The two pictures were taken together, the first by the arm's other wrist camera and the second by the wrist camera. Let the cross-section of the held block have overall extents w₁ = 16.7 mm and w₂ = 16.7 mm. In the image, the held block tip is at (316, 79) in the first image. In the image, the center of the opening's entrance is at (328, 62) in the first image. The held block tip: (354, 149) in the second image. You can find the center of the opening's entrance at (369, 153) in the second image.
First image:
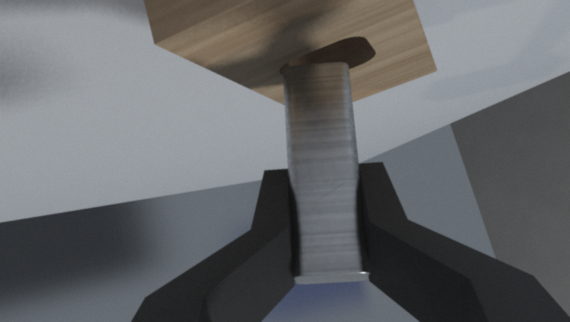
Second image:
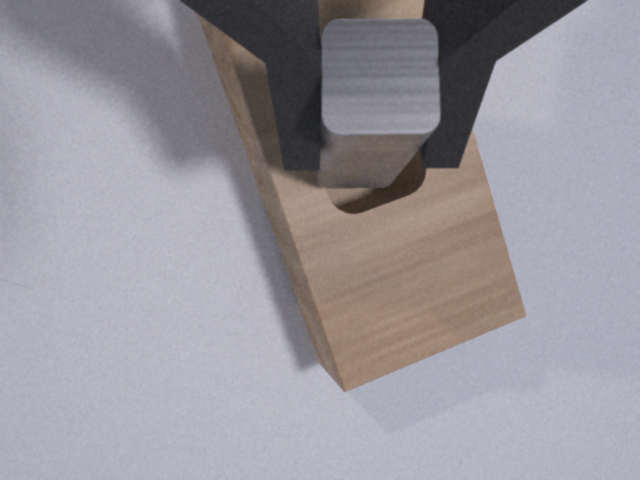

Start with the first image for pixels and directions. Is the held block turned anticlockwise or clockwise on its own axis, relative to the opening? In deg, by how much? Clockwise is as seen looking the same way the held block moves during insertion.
clockwise, 19°
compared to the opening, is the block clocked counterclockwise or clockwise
clockwise
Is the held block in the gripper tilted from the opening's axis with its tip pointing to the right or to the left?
right
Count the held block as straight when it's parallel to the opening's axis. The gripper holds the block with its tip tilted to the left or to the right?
The tip is tilted to the right.
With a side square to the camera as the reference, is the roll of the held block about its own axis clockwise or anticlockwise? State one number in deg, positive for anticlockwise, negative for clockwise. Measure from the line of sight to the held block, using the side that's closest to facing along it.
-1
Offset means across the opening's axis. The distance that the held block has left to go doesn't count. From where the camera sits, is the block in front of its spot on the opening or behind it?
in front
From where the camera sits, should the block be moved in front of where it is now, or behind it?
behind
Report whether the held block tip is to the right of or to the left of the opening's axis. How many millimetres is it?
left, 5 mm
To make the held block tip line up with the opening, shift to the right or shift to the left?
right
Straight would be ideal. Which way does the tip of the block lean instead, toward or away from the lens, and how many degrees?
Away from the lens, 12°
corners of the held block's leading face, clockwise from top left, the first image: (281, 66), (349, 60), (346, 92), (286, 96)
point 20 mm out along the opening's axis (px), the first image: (350, 133)
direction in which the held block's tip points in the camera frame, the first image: [-0.05, -0.94, 0.33]
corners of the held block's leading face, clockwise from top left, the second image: (314, 111), (392, 110), (394, 187), (315, 188)
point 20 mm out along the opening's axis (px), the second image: (400, 151)
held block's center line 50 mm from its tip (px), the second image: (379, 79)
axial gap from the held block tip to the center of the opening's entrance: 4 mm
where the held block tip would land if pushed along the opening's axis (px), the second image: (349, 149)
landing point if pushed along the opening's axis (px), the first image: (312, 66)
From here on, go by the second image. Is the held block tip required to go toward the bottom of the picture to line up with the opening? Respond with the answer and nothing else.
yes
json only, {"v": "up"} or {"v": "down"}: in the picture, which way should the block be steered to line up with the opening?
{"v": "down"}
